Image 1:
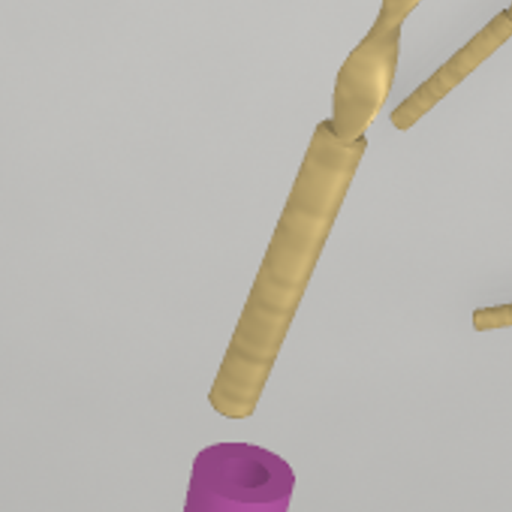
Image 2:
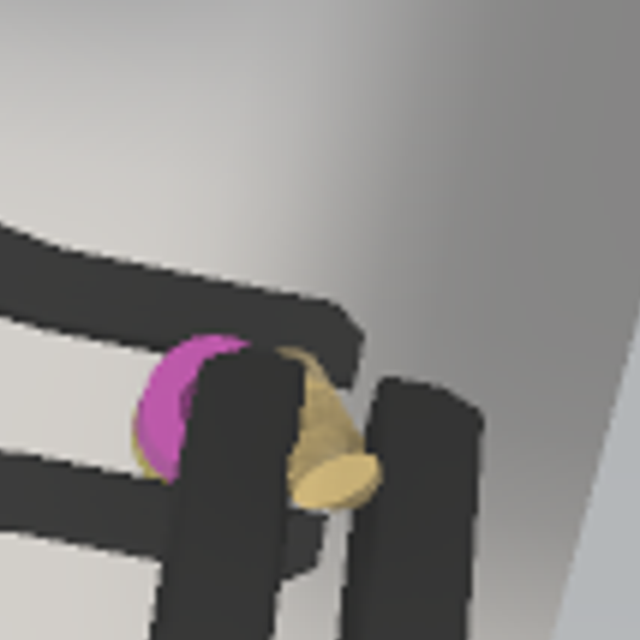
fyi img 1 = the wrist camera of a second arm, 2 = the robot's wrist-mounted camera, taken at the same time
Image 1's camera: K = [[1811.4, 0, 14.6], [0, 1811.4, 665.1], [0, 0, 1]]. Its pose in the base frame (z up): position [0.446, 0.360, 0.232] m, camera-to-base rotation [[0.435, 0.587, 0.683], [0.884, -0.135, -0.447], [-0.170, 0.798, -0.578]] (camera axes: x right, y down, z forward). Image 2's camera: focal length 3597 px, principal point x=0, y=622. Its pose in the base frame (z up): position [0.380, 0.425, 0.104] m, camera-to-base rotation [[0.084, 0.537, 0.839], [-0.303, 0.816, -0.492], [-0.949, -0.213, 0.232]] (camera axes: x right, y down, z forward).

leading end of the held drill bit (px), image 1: x=229, y=406
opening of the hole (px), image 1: x=243, y=472
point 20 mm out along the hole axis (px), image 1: x=299, y=229
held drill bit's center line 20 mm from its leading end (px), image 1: x=327, y=169
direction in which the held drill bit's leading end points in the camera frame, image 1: [-0.25, 0.70, 0.67]
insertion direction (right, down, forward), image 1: [-0.10, 0.74, 0.67]
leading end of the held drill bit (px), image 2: x=290, y=382
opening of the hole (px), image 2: x=214, y=407
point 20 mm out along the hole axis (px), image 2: x=236, y=379
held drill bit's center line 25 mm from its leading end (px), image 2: x=308, y=423
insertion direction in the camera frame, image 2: [0.01, 0.01, 1.00]
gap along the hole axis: 3.2 mm
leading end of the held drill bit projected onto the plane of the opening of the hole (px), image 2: x=285, y=386
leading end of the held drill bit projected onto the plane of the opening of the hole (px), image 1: x=221, y=441
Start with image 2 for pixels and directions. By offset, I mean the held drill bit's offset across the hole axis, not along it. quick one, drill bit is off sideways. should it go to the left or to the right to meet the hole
to the left
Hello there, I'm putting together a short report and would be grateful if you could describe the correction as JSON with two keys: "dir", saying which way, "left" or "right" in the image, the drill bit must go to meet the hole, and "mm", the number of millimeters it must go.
{"dir": "left", "mm": 3.8}
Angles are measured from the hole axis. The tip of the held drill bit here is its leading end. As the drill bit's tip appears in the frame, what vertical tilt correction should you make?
Tip tilted down
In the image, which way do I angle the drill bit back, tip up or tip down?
Tip down
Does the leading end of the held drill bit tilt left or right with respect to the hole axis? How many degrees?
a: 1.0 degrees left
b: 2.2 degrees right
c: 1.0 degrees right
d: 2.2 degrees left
b
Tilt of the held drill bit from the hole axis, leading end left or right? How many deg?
2.2 degrees right
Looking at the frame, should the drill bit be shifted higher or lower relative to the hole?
Lower
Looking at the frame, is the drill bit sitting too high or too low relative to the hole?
Too high
